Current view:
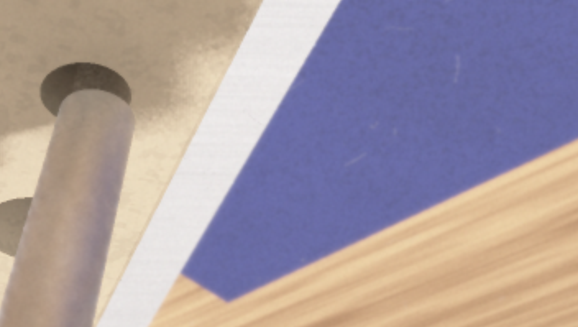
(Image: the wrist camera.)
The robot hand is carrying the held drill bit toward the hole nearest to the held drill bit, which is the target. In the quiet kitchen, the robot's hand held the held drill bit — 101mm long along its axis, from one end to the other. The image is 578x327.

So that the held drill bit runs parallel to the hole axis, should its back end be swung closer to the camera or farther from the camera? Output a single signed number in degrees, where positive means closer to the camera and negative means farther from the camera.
-3

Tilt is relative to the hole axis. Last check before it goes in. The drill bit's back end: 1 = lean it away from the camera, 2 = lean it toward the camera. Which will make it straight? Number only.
1

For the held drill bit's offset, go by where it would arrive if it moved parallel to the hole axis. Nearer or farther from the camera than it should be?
nearer

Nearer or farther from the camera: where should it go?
farther

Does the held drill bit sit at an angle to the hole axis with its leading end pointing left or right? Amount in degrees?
7° right

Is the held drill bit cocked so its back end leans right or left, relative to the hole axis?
Left

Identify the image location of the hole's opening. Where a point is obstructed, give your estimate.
(85, 95)

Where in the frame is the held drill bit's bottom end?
(98, 113)

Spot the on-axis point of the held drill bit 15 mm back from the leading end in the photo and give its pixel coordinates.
(74, 209)

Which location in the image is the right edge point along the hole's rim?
(131, 99)

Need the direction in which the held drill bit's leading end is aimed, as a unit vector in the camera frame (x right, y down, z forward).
[0.10, -0.70, 0.71]

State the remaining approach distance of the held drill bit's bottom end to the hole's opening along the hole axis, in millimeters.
5.3 mm

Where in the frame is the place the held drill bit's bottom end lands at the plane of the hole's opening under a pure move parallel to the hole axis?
(100, 80)
